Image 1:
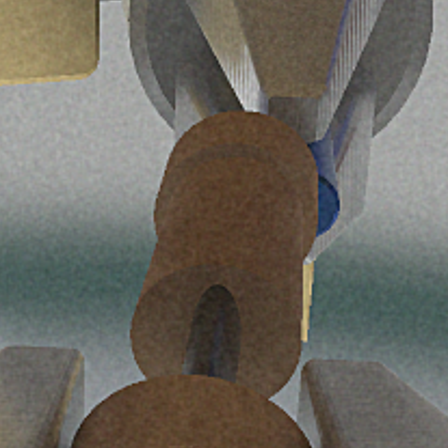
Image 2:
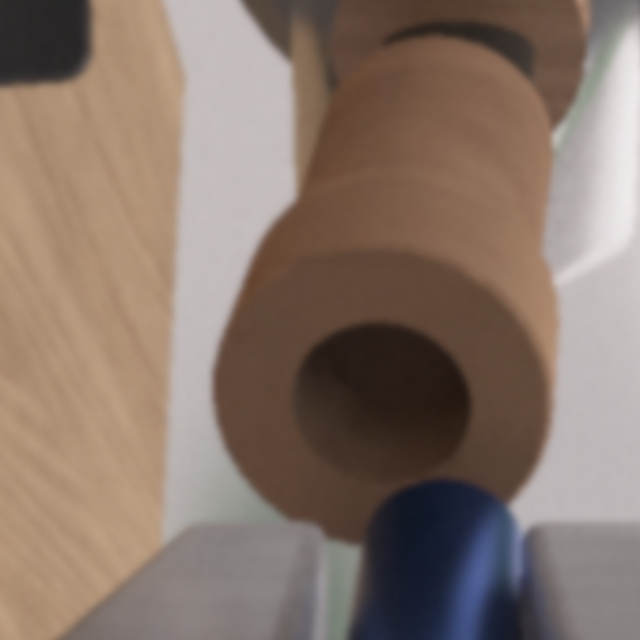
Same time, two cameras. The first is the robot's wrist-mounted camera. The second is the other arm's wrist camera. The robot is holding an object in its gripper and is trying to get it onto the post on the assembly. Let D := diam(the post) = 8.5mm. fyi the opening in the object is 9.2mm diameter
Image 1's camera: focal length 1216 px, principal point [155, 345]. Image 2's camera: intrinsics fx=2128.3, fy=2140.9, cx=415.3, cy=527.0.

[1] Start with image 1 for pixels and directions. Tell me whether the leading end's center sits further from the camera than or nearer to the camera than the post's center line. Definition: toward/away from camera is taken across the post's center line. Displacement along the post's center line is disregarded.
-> nearer
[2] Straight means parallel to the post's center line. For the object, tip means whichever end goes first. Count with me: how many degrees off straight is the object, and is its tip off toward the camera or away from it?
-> 2 degrees, toward the camera.
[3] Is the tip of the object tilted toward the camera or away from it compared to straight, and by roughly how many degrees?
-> Toward the camera, 2°
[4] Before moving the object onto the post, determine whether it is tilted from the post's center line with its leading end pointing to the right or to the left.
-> right
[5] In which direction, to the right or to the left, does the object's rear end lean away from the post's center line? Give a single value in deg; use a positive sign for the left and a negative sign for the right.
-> 2
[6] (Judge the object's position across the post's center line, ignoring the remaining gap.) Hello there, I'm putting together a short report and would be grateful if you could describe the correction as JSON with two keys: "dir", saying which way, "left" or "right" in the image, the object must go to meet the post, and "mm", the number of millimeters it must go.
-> {"dir": "right", "mm": 7}
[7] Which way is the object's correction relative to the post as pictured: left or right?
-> Right
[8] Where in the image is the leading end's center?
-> [241, 182]
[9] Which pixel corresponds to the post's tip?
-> [303, 208]
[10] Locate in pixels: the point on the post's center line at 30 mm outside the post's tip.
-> [310, 329]
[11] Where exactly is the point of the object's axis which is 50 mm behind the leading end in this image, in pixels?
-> [200, 429]
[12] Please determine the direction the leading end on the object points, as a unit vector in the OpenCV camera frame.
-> [0.12, -0.51, 0.85]
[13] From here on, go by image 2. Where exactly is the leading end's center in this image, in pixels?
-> [381, 404]
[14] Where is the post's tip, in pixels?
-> [444, 547]
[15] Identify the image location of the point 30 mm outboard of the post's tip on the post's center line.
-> [465, 322]
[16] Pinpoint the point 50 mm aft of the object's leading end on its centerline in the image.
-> [451, 81]
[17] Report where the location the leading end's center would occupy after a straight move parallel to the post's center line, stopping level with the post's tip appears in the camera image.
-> [379, 416]
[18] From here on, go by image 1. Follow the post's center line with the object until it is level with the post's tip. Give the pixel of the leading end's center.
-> [241, 178]
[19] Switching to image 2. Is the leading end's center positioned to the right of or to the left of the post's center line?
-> left
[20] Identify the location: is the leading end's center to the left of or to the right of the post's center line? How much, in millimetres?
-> left, 4 mm
